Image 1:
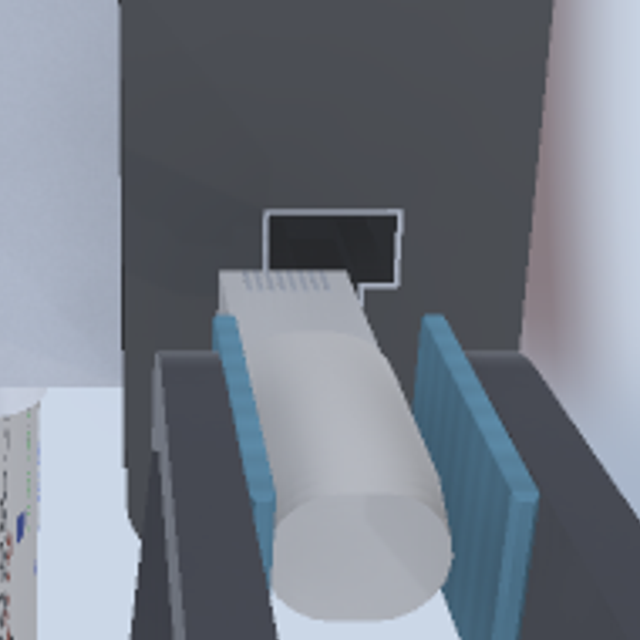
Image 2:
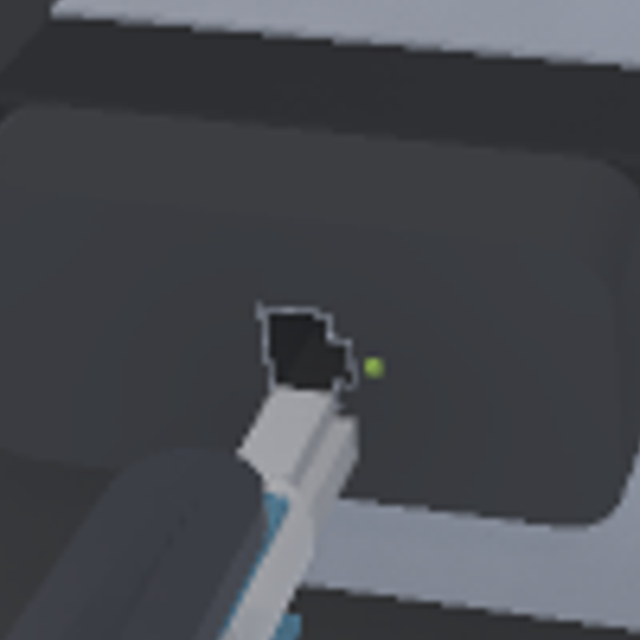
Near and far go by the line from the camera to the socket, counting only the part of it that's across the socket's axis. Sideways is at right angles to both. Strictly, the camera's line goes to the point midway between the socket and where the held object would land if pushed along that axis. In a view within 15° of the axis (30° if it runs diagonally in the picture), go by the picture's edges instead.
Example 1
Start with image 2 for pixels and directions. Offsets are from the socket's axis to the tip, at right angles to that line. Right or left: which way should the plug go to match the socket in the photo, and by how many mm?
Left, 4.9 mm
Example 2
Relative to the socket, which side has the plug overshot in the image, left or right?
Right
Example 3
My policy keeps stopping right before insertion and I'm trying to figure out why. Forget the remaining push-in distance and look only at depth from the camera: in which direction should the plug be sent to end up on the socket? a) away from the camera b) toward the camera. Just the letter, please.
b
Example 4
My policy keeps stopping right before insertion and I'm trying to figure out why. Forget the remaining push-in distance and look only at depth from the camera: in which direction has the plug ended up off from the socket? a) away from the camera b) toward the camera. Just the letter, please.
a
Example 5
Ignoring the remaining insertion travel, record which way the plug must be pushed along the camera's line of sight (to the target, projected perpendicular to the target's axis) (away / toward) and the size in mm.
Toward, 3.6 mm
